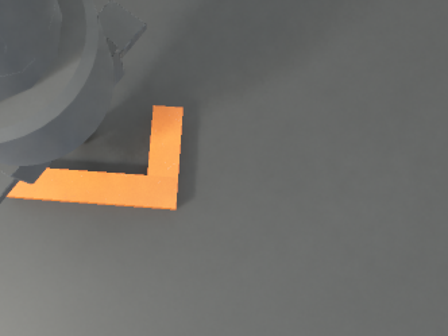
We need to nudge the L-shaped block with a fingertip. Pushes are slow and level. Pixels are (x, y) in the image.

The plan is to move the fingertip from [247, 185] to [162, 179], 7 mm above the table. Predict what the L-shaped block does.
It slides along with almost no turn.
